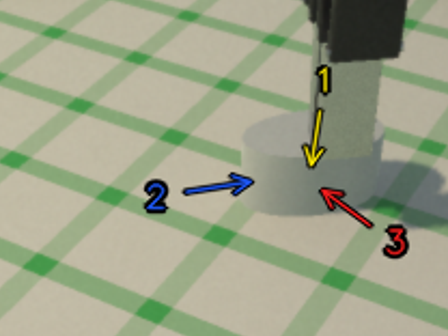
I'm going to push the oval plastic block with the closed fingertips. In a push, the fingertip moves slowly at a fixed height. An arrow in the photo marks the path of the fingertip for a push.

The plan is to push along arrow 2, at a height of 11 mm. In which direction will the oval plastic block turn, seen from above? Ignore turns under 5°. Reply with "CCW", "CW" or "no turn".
no turn
